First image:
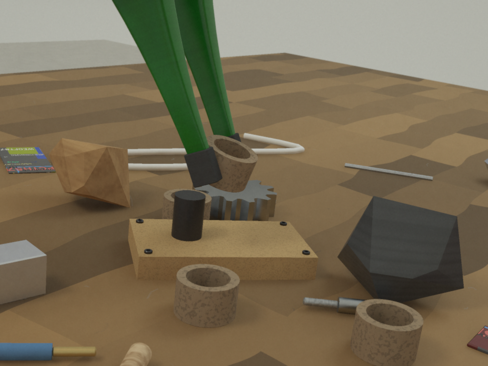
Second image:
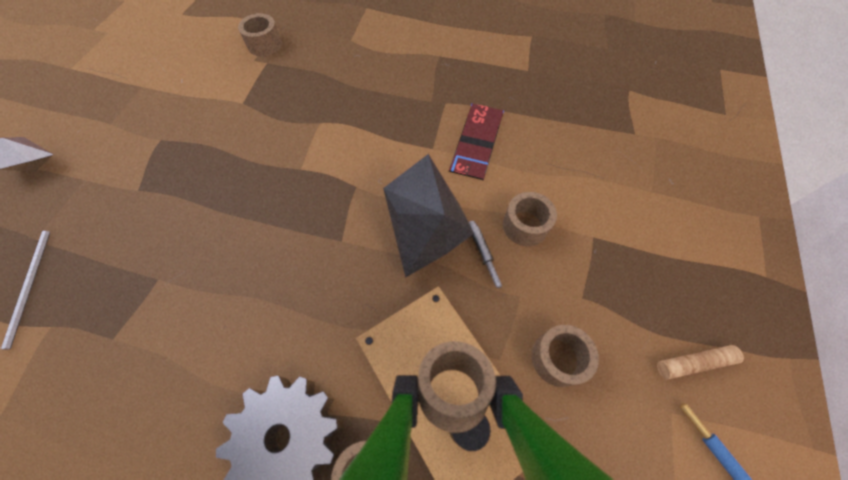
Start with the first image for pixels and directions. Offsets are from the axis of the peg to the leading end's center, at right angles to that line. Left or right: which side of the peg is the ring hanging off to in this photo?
right
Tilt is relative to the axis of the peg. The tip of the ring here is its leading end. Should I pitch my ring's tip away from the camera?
No.
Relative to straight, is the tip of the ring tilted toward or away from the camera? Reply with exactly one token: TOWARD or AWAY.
AWAY
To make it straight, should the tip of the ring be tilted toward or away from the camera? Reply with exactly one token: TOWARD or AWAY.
TOWARD
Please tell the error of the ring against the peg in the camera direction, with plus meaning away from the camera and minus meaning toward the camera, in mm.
+2.9 mm
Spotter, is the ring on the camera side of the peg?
No
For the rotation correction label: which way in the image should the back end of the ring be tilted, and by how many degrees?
Left, 15°
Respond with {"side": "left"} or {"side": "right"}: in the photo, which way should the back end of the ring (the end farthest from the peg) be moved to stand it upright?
{"side": "left"}
